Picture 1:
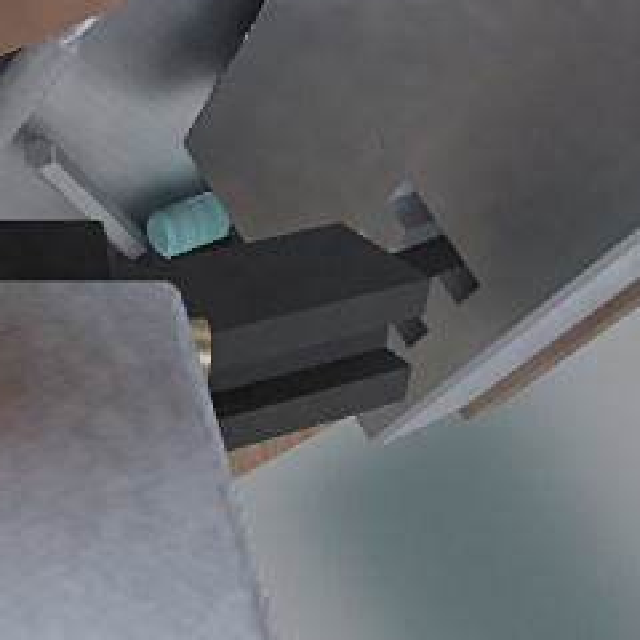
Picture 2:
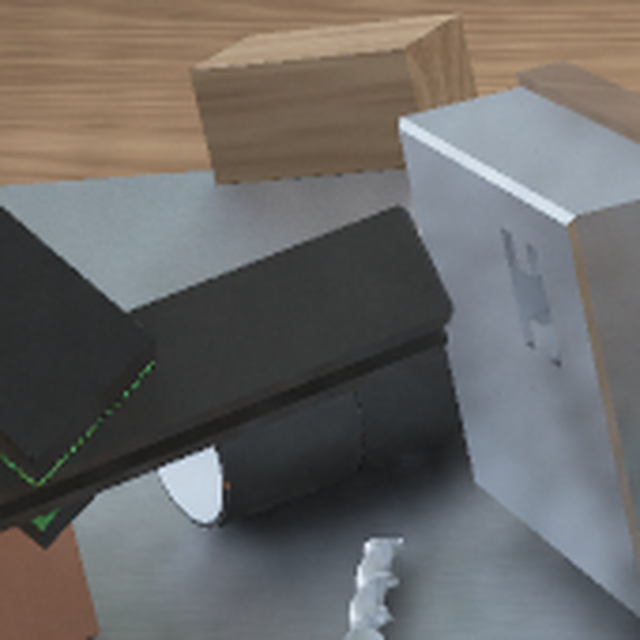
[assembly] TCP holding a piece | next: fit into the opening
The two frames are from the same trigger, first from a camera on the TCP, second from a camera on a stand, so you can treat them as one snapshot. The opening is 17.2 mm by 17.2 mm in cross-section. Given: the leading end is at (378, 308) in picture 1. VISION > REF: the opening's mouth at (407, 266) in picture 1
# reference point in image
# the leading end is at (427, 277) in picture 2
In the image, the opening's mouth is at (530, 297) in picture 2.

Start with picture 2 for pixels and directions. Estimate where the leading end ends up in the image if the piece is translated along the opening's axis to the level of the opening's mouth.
(513, 254)

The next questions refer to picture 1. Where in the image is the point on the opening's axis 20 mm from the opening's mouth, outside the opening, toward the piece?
(294, 310)

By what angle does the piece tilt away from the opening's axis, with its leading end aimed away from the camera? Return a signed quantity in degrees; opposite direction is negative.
-2.3

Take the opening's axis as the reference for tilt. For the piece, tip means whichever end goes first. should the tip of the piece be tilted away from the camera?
yes

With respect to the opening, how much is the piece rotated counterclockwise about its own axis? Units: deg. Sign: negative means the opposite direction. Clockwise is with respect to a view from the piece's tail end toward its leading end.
33.4

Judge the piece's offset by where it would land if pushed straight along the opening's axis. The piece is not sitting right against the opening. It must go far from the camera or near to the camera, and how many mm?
Far from the camera, by 6.1 mm.

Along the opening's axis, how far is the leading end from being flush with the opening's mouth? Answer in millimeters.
12.6 mm

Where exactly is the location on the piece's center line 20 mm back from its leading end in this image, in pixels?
(245, 342)

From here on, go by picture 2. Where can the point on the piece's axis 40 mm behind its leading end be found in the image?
(159, 384)

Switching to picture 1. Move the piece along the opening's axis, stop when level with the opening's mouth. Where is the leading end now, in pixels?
(449, 279)

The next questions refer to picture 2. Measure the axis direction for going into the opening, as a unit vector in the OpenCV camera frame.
[0.92, -0.28, 0.28]

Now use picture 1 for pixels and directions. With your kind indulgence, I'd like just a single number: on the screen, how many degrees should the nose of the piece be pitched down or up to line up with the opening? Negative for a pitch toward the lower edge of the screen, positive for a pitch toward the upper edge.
+6.2°

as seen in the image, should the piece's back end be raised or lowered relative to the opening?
it should be lowered.

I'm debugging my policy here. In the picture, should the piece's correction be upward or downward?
Upward
